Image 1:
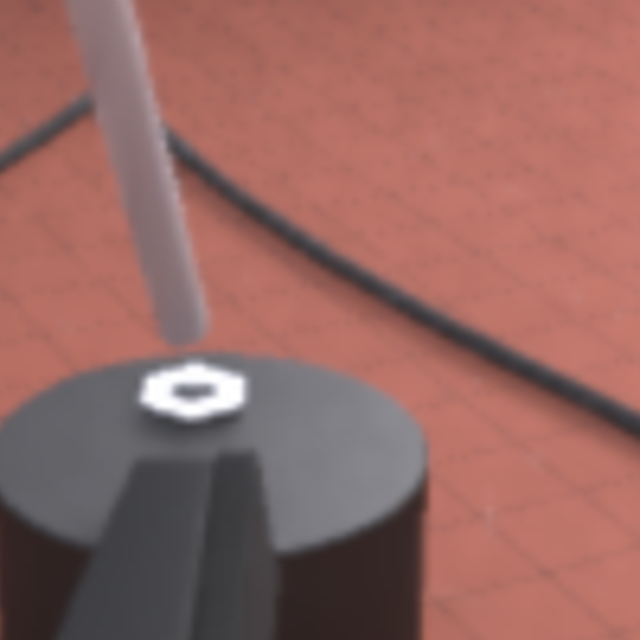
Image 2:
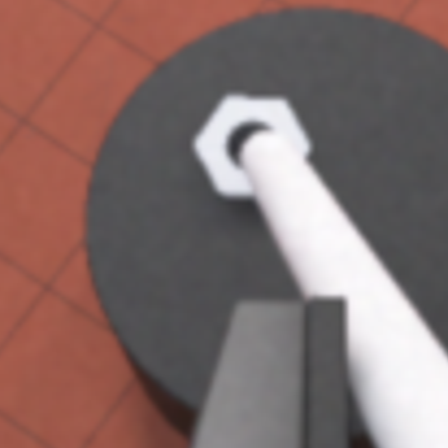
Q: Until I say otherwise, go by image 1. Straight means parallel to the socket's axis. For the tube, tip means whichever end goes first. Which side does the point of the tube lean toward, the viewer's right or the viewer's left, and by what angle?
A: The viewer's right, 8°
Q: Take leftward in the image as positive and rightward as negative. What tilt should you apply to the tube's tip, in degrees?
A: 8°
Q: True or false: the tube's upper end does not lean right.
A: true
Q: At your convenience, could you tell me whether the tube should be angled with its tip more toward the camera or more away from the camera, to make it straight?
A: Toward
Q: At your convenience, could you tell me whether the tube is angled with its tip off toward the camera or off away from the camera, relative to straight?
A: Away
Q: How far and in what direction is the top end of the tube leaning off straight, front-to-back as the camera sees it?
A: 29° toward the camera
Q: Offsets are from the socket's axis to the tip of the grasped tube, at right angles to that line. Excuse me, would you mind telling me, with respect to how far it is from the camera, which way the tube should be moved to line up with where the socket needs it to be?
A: Farther from the camera
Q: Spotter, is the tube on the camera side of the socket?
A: Yes
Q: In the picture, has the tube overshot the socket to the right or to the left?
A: It has overshot to the left.
